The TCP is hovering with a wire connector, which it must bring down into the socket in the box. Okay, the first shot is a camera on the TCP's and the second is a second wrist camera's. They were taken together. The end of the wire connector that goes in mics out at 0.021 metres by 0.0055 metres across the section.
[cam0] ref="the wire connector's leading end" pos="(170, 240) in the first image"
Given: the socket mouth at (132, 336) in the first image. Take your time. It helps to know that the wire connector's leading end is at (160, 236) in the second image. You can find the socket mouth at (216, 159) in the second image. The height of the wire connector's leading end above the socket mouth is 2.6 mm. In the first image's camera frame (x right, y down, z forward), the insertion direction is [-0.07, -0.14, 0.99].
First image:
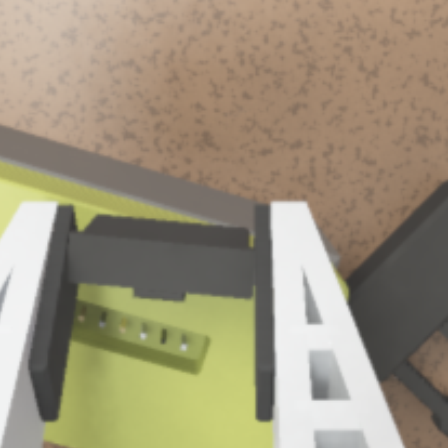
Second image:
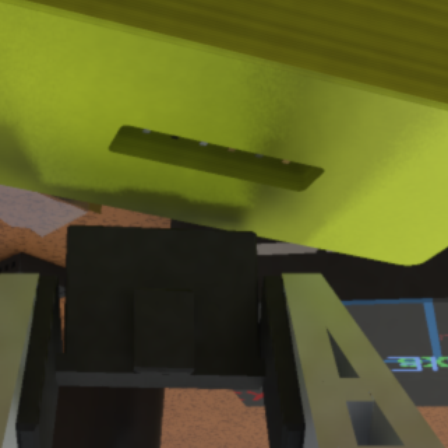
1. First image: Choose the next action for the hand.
Tilt the wire connector's tail end 4° to the right, pivoting on its leading end. Turn it 12° clockwise, as seen from its tail end. Move the wire connector 5 mm to the left and 14 mm toward the bottom of the picture. Then slide it straight in.
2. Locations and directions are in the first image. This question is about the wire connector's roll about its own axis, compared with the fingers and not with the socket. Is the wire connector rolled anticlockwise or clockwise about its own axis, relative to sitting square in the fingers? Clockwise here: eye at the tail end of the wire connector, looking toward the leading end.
clockwise
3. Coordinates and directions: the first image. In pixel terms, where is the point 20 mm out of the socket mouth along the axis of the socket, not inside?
(127, 387)
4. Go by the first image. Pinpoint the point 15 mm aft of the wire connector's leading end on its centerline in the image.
(162, 263)
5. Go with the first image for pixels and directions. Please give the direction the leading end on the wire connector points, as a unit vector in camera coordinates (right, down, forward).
[0.00, -0.11, 0.99]
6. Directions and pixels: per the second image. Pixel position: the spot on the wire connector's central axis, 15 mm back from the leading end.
(160, 366)
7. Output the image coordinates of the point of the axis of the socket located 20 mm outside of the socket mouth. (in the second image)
(204, 350)
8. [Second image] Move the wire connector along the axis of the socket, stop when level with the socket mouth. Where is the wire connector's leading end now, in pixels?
(162, 215)
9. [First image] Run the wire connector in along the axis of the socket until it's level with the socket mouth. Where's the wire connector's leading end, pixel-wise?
(170, 236)
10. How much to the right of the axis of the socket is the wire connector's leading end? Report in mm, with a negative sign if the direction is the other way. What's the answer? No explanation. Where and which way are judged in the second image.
-5
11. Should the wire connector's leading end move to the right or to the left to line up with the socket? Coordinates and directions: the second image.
right
